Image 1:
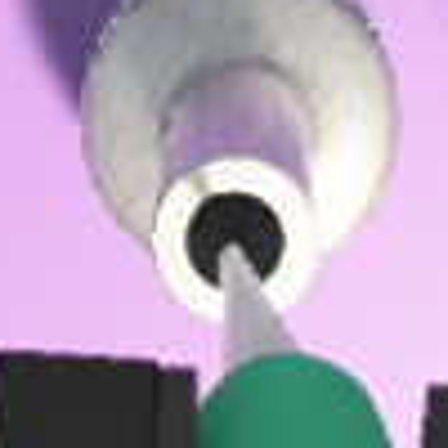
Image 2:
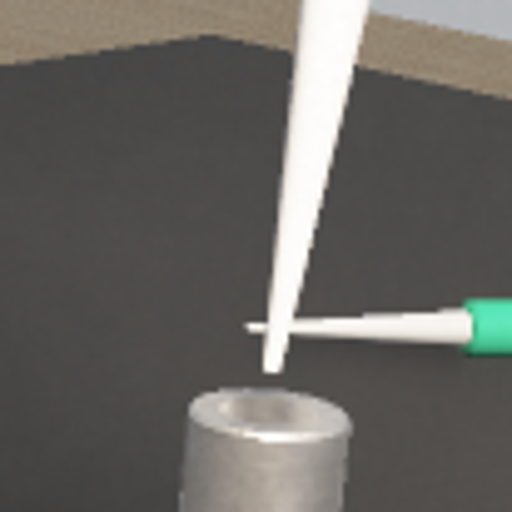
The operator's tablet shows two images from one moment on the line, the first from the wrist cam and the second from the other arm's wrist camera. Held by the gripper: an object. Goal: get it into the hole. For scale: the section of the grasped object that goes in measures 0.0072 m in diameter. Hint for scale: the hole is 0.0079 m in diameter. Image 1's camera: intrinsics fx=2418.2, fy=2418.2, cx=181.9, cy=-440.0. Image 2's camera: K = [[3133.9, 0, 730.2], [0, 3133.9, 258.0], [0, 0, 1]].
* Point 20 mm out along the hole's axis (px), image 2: (293, 169)
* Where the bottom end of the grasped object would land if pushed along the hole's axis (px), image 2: (267, 411)
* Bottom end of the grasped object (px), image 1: (232, 254)
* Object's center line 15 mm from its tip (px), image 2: (301, 190)
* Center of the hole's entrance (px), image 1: (234, 241)
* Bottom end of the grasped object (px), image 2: (271, 368)

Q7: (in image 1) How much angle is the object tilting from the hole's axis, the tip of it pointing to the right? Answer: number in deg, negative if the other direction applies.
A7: -4
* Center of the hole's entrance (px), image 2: (269, 411)
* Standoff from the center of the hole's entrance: 4 mm
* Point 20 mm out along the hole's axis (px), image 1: (232, 306)
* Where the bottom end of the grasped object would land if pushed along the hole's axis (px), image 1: (232, 243)
